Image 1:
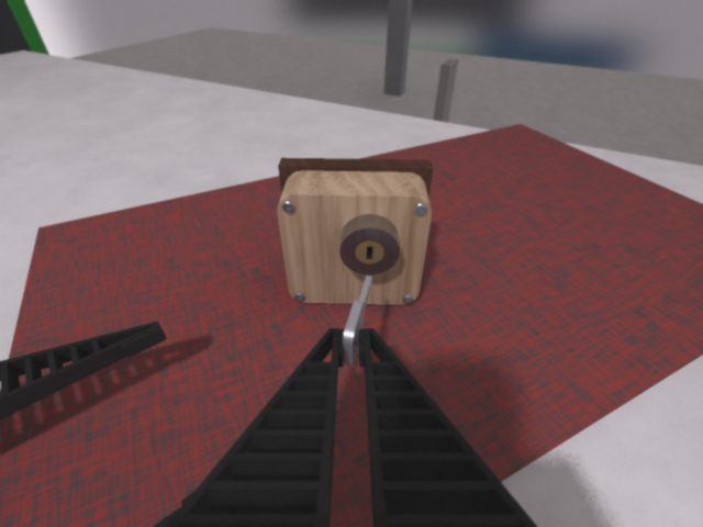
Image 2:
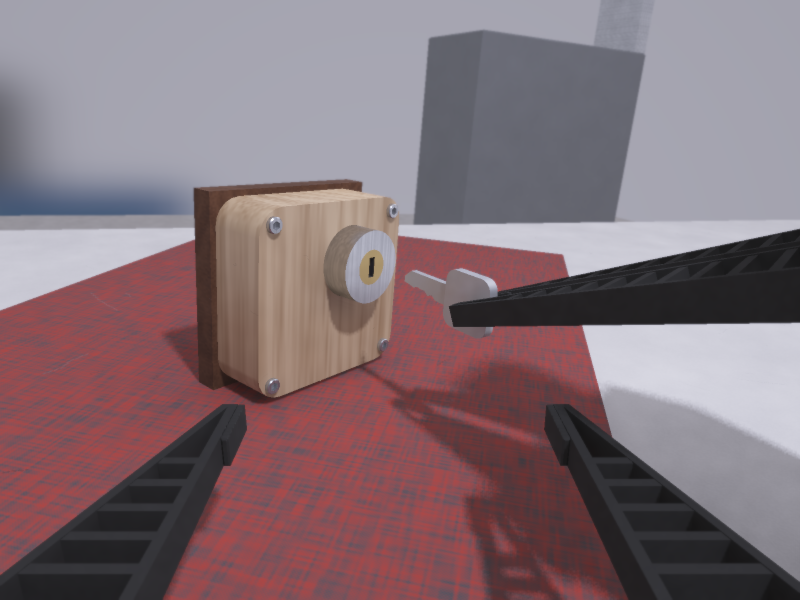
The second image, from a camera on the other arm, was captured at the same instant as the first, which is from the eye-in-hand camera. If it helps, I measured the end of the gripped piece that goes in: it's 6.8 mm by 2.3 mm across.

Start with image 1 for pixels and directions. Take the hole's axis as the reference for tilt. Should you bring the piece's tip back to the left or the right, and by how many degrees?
The left, 12°

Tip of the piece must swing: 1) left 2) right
1
